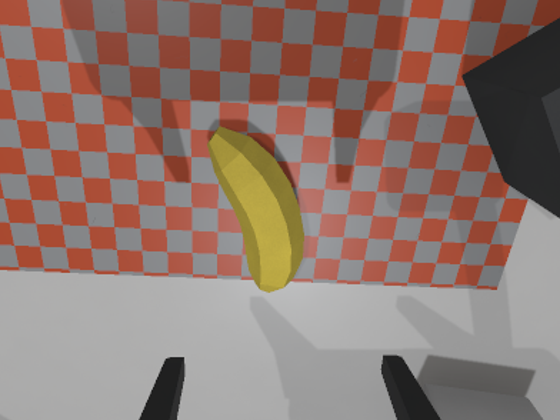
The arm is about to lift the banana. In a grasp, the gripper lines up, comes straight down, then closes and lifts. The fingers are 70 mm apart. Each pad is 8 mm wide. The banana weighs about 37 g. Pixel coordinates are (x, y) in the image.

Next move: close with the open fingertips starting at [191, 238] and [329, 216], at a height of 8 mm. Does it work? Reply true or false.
true
